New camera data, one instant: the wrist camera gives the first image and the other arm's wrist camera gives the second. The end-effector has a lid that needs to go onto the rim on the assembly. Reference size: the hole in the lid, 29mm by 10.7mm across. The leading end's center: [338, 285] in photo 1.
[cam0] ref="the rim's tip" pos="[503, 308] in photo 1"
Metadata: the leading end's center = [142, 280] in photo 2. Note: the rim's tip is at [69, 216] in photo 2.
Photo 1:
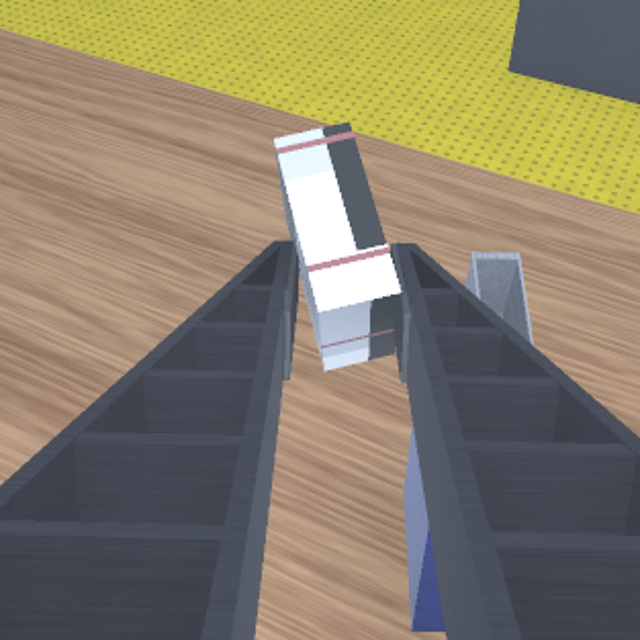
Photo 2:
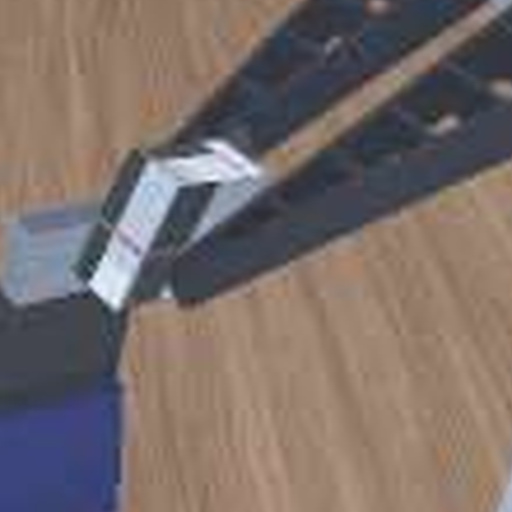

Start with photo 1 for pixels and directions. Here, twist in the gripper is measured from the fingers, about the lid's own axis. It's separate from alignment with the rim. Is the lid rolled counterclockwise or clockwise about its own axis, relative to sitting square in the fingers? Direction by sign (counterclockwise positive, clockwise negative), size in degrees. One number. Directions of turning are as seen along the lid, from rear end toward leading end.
15
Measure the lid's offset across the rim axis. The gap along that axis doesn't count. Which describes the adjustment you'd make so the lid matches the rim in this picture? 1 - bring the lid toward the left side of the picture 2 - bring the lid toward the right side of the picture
2
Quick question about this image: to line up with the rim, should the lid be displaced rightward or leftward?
It should be displaced rightward.
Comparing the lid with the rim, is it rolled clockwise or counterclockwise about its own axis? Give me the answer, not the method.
Counterclockwise
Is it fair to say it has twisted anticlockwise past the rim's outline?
Yes
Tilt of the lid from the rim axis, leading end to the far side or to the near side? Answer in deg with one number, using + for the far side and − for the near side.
15
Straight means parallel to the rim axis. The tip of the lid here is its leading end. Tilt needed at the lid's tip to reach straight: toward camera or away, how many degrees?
Toward, 15°
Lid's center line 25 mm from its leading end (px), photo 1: [335, 223]
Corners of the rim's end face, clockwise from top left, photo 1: [472, 251], [519, 252], [537, 371], [485, 370]
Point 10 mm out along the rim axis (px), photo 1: [512, 275]
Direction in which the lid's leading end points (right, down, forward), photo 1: [0.04, 0.40, 0.91]
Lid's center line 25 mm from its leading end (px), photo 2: [194, 177]
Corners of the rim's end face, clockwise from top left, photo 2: [4, 216], [110, 195], [131, 216], [24, 239]
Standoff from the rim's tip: 4.6 mm
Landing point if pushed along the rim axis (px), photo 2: [138, 298]
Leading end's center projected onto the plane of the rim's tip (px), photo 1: [337, 300]
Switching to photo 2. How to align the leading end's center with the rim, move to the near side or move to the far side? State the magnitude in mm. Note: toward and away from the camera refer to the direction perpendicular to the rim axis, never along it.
Far side, 25.3 mm
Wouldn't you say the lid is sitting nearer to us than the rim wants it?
Yes
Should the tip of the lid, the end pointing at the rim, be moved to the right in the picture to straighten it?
Yes
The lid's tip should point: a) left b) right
b
